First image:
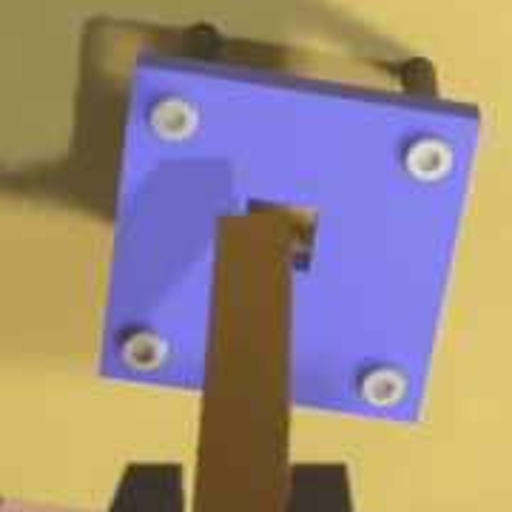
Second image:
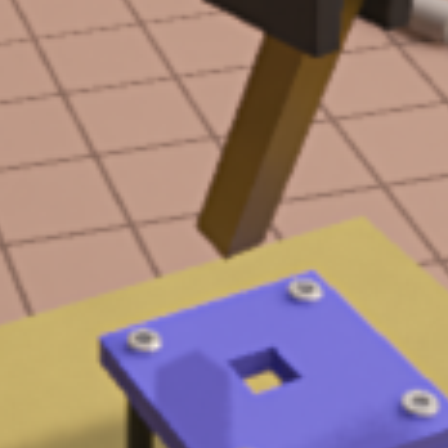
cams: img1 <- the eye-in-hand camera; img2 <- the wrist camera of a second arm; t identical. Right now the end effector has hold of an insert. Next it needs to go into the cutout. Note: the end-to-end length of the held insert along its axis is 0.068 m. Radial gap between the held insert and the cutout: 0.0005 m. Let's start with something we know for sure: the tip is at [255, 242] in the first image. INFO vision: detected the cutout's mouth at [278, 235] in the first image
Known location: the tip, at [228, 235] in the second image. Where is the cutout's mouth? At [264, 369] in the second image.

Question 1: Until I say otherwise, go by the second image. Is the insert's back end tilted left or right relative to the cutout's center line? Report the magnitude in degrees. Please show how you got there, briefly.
Tip at [228, 235]
30 mm back along its center line: [282, 96]
If it were straight, that would be at [241, 70]
The difference has a component of 43.1 px right
At about 7.04 px/mm, that's 43.1 / 7.04 = 6.1 mm
Its back end leans asin(6.1 / 30) = 12° that way, so its tip points left
=> Right, 12°
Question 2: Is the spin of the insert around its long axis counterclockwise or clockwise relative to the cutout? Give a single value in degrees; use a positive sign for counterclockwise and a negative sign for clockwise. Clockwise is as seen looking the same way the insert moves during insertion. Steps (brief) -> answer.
Across its tip, its midline runs from [213, 219] to [244, 252]
Matched to the cutout, that would run from [216, 218] to [240, 253]
So it's rolled about 9° counterclockwise
=> 9
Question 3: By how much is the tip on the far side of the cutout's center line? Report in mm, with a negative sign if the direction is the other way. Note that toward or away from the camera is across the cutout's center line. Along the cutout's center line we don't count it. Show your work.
The second image: tip at [228, 235], cutout at [264, 369]
The first image: tip at [255, 242], cutout at [278, 235]
Let g be the gap along the axis, d the offset away from the second image's camera, and s the offset to the right in the second image
s ≈ -7.3 mm
In the second image it looks 20.4 mm out along the axis: 0.76 g + 0.64 d + 0.01 s = 20.4
In the first image it looks 1.0 mm out along the axis: 0.44 g - 0.73 d + 0.52 s = 1.0
Solving: g = 21.5 mm, d = 6.4 mm
=> 6.4
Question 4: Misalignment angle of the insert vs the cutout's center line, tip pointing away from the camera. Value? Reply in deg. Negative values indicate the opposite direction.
10
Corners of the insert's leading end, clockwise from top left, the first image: [216, 214], [291, 213], [293, 269], [220, 270]
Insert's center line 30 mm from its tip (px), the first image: [244, 465]
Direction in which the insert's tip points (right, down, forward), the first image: [-0.02, -0.58, 0.81]
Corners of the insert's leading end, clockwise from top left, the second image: [194, 226], [232, 211], [263, 244], [224, 260]
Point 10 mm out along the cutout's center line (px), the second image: [268, 321]
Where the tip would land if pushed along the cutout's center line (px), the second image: [220, 341]
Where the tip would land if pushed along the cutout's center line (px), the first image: [268, 164]
